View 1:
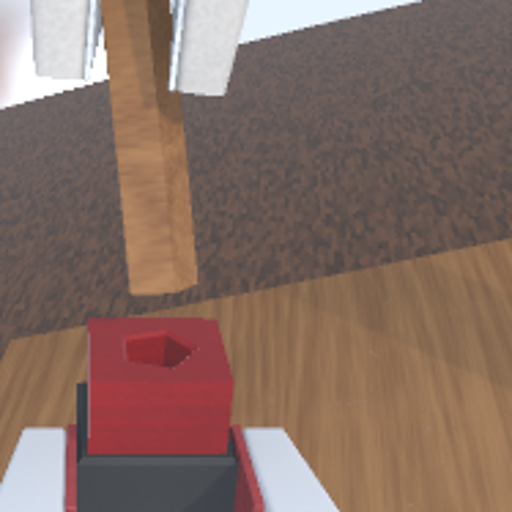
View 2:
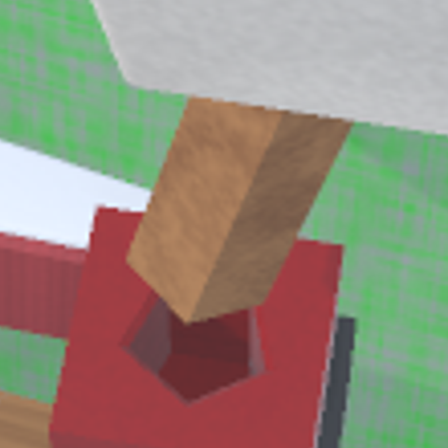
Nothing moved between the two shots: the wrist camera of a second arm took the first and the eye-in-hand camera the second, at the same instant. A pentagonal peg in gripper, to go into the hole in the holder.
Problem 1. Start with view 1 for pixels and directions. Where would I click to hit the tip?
(160, 287)
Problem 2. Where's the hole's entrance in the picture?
(157, 348)
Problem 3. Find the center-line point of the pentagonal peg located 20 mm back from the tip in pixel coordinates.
(145, 133)
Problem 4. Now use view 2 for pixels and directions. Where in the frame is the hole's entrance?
(200, 335)
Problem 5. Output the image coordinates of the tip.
(198, 264)
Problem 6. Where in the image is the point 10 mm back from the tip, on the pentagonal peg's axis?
(240, 169)
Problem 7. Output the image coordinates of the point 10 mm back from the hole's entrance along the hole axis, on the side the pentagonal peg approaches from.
(199, 255)
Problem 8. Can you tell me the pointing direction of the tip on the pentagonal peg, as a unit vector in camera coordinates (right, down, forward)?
[-0.37, 0.41, 0.83]
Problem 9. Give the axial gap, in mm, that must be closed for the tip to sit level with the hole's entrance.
9.0 mm
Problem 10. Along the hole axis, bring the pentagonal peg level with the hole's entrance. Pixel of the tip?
(199, 336)
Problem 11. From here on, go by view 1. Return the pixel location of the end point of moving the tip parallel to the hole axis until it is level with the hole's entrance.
(157, 348)
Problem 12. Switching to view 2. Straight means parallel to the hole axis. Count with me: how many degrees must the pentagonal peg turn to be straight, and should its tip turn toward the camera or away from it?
4 degrees, away from the camera.
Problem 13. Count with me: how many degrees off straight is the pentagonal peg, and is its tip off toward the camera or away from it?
4 degrees, toward the camera.
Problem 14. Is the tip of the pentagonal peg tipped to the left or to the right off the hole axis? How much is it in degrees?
15 degrees left
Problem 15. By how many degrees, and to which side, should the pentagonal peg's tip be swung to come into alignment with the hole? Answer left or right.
15 degrees, right
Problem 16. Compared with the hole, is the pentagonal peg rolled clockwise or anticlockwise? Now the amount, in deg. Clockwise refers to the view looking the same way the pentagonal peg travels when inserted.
0 degrees
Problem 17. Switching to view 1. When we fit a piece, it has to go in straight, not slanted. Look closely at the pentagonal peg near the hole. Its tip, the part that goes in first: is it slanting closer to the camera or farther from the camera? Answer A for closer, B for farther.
A
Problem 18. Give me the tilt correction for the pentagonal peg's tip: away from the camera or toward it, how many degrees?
Away from the camera, 14°
